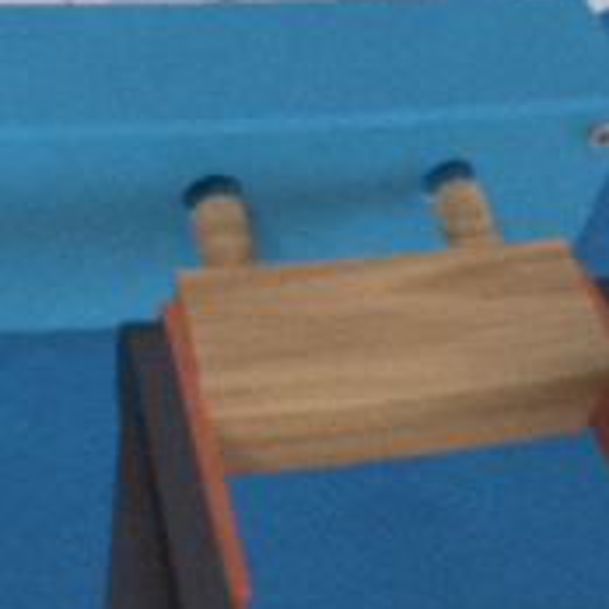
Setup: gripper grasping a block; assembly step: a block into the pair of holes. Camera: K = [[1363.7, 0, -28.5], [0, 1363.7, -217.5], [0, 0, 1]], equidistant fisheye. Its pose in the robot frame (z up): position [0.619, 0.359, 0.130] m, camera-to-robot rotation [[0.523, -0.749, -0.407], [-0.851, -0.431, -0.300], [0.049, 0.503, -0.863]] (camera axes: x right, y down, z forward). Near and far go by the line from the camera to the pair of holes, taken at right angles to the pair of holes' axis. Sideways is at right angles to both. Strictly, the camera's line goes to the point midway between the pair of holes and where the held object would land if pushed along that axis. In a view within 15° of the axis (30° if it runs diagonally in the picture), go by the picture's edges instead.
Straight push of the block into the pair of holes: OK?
Yes. It's lined up and straight, so slide it straight in.

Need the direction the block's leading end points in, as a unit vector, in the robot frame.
[0.00, 0.00, -1.00]

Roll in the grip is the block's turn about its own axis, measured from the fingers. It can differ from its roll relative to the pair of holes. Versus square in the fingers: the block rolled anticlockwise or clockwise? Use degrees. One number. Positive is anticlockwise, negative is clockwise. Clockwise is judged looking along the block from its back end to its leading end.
0

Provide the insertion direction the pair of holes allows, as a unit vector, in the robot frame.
[0.00, 0.00, -1.00]
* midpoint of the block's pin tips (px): (338, 203)
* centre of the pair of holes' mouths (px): (333, 188)
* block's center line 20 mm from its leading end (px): (376, 321)
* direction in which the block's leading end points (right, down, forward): [-0.05, -0.50, 0.86]
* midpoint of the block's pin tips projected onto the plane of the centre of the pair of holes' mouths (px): (333, 188)
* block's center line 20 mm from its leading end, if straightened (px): (376, 321)
